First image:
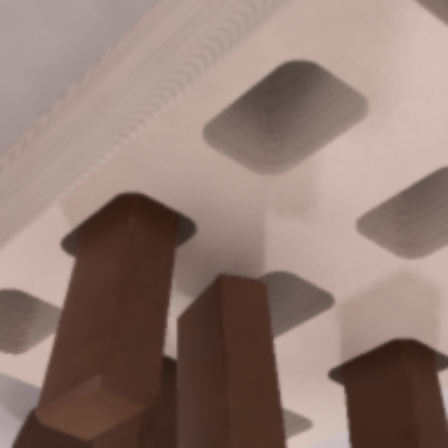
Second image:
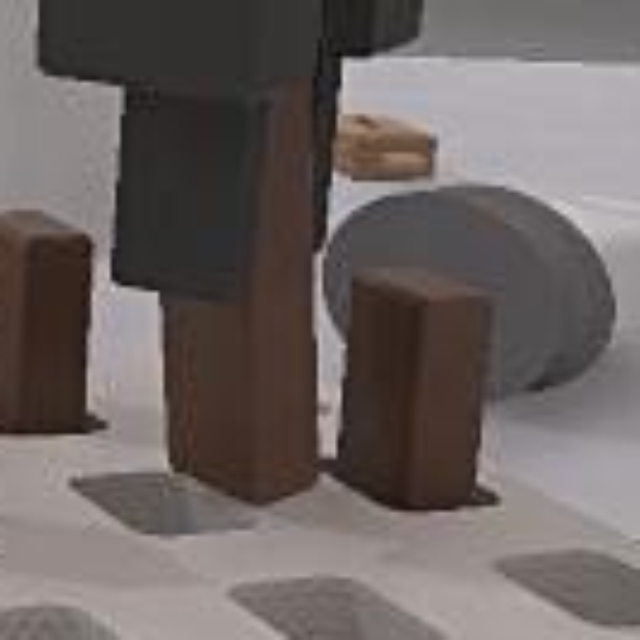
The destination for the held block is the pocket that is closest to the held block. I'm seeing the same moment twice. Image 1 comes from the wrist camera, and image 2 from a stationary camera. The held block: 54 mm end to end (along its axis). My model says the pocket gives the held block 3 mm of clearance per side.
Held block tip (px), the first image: (220, 296)
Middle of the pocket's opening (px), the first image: (268, 308)
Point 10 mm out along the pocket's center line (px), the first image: (269, 375)
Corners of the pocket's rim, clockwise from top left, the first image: (196, 315), (278, 265), (344, 300), (260, 346)
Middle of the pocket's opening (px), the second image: (162, 502)
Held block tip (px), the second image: (243, 480)
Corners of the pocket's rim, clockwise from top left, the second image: (56, 478), (179, 468), (273, 527), (144, 539)
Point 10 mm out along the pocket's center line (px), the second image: (168, 415)
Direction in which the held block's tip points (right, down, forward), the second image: [0.07, 0.93, 0.37]
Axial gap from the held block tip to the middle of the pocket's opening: 1.4 mm
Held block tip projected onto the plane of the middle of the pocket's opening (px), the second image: (242, 492)
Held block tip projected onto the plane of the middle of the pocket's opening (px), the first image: (220, 287)
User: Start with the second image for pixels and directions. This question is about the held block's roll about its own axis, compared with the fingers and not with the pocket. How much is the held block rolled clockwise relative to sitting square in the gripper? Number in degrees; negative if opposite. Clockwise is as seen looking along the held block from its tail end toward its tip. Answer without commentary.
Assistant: 29
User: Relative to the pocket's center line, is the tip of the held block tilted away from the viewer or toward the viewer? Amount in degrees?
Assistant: Away, 6°
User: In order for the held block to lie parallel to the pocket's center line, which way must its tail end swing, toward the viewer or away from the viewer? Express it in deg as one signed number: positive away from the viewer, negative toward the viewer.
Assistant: 6
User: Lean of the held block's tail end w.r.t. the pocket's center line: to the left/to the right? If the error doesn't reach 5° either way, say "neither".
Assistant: Left
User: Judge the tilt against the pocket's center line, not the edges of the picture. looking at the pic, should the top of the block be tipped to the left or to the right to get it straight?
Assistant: right
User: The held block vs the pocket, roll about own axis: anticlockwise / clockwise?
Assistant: Anticlockwise
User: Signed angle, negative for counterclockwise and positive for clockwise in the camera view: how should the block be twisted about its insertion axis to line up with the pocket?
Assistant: 11°
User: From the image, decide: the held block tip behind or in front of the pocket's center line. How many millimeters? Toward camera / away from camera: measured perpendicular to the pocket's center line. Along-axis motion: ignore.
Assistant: Behind, 5.8 mm
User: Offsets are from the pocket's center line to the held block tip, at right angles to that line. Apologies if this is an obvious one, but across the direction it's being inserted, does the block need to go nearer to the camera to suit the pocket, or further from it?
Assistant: nearer
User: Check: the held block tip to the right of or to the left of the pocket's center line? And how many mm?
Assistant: Right, 8.7 mm
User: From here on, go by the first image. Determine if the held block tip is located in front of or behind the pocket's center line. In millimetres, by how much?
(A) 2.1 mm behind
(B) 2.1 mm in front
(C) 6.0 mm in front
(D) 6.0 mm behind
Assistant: C
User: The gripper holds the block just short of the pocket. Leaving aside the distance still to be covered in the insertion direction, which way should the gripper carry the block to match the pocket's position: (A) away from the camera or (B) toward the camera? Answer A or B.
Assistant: A
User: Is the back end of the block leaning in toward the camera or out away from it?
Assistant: away
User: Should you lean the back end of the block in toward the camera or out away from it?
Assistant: toward
